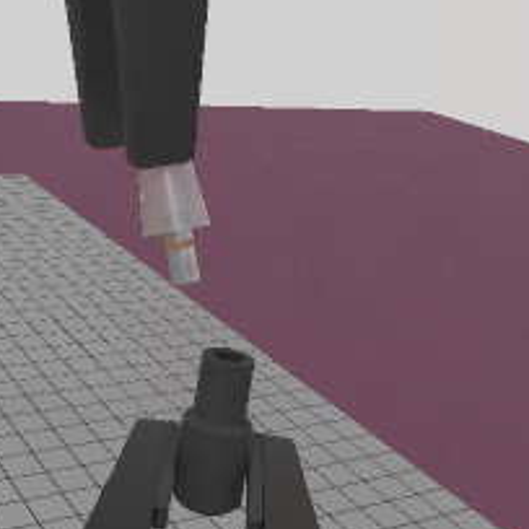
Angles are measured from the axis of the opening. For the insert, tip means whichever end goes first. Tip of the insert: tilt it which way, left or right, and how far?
20° to the left
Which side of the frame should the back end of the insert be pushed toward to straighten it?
Right
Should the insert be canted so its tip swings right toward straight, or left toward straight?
Left
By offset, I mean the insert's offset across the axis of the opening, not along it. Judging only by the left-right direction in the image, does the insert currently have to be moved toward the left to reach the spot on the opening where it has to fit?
No
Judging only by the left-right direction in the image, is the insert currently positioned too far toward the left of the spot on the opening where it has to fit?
Yes
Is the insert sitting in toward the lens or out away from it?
out
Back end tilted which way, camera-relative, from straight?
Away from the camera.
